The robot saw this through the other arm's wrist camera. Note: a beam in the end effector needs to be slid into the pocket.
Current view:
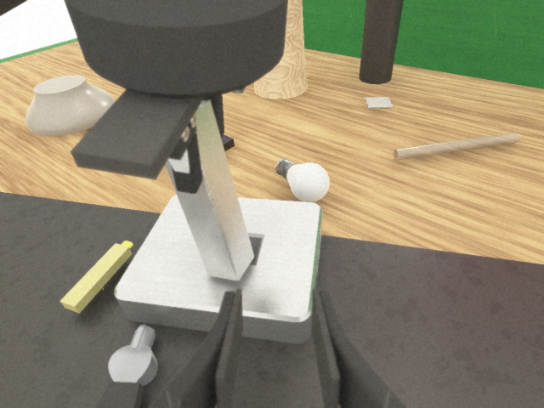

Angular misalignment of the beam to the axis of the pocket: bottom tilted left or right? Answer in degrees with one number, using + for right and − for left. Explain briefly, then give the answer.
Bottom at [231, 265]
50 mm back along its center line: [204, 186]
If it were straight, that would be at [215, 193]
The difference has a component of 9.9 px left
At about 2.2 px/mm, that's 9.9 / 2.2 = 4.5 mm
Its rear end leans asin(4.5 / 50) = 5° that way, so its bottom points right
So: +5
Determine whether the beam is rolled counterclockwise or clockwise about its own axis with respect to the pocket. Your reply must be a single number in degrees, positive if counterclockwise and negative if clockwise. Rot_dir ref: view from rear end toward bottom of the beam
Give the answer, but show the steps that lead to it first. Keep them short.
Across its bottom, its midline runs from [215, 262] to [247, 267]
Matched to the pocket, that would run from [214, 265] to [248, 265]
So it's rolled about 12° clockwise
So: -12
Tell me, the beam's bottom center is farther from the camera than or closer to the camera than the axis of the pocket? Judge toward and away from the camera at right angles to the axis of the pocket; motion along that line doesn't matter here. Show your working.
Bottom at [231, 265], pocket at [240, 247]
Gap along the axis ≈ 2.7 mm
Pushed straight in, it lands at [231, 268]
Its miss has a component of 18.7 px closer to the camera
Scale that way ≈ 1.33 px/mm
Offset = 18.7 / 1.33 = 14.1 mm
So: closer
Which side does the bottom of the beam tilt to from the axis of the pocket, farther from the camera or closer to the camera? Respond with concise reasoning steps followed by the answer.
If it were straight, the beam would be seen about 41° from end-on
It's seen about 51° from end-on
Its rear end leans 51 - 41 = 10° farther from the camera, so its bottom points closer to the camera
So: closer
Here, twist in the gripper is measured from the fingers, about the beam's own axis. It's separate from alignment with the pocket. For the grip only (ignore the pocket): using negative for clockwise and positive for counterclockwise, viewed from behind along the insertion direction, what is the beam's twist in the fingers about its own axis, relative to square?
-10°
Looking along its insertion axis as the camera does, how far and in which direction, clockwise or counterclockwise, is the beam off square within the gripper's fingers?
It's 10° clockwise off square in the fingers.
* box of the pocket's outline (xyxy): [217, 233, 261, 263]
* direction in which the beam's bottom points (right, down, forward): [0.19, 0.83, 0.52]
